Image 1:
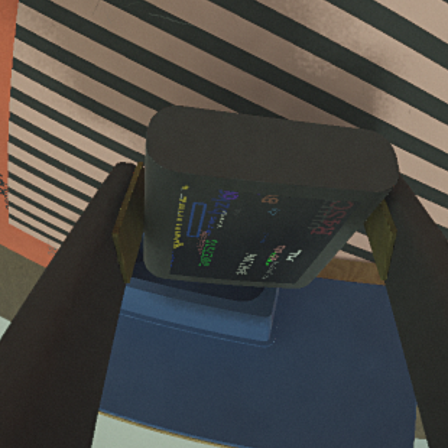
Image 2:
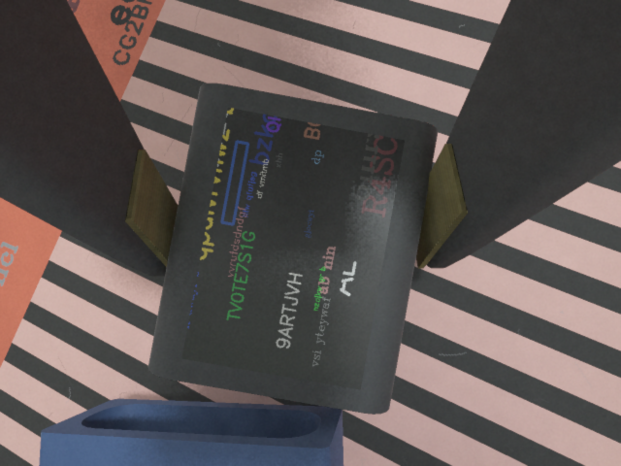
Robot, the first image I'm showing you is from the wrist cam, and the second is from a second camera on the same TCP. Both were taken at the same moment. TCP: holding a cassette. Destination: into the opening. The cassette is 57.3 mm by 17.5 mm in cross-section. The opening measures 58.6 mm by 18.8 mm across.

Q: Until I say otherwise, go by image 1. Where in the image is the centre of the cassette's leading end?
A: (231,260)
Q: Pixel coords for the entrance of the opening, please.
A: (183,265)
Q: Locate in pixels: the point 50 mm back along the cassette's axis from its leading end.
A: (263,186)
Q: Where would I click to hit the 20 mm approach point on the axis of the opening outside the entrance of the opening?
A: (176,236)
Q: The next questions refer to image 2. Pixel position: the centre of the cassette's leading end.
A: (270,382)
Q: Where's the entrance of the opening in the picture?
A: (201,418)
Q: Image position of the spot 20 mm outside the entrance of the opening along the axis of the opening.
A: (202,334)
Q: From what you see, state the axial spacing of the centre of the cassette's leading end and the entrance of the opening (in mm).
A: 8.7 mm
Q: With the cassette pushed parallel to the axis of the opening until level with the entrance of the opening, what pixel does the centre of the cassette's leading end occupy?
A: (270,420)
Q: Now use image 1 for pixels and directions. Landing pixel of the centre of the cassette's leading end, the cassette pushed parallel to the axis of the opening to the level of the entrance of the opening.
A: (232,272)
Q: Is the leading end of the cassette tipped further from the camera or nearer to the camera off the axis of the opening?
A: Further
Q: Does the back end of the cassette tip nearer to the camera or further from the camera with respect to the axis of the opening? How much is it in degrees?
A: Nearer, 8°
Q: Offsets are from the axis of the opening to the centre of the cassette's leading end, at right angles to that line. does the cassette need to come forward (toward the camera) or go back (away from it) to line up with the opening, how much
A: back, 5.6 mm
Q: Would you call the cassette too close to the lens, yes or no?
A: Yes
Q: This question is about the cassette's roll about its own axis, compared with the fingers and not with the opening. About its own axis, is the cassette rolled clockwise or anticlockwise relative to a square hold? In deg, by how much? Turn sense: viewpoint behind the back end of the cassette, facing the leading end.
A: Clockwise, 1°
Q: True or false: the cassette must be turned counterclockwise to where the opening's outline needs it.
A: False
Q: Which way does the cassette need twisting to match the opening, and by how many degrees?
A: Clockwise, 12°
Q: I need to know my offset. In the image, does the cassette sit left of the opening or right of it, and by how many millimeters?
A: Right of it, 16.3 mm
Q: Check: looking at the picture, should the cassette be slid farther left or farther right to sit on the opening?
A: Farther left
